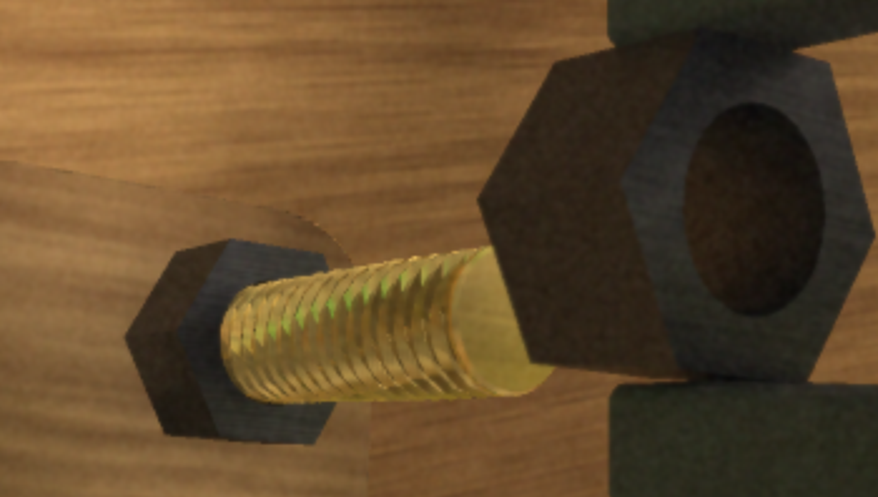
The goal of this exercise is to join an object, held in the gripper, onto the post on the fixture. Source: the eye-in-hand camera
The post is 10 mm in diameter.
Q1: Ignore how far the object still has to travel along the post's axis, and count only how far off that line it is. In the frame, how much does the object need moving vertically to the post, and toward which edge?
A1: 4.8 mm, toward the bottom edge
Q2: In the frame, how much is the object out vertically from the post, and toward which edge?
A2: 4.8 mm, toward the top edge
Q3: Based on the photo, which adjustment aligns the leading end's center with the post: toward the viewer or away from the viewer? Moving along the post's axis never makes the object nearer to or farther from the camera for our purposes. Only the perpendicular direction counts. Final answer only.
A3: away
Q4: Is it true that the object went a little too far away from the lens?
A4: No
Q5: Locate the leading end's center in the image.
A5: x=599, y=224
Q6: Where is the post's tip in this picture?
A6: x=513, y=319
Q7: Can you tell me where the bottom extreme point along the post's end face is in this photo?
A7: x=523, y=395
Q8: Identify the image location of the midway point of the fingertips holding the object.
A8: x=670, y=220
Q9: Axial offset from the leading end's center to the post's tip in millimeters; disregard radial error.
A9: 9.3 mm
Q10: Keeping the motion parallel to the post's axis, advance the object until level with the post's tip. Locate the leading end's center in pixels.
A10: x=466, y=247
